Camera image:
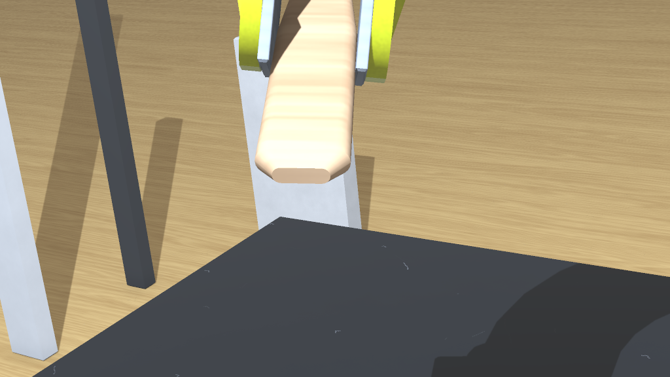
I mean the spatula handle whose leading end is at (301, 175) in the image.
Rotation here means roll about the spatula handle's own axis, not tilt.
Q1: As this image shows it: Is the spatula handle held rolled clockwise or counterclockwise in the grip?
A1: Counterclockwise
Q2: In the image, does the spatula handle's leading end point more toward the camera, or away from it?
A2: Toward
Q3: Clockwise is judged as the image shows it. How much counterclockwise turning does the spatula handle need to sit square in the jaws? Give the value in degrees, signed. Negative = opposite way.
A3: -5
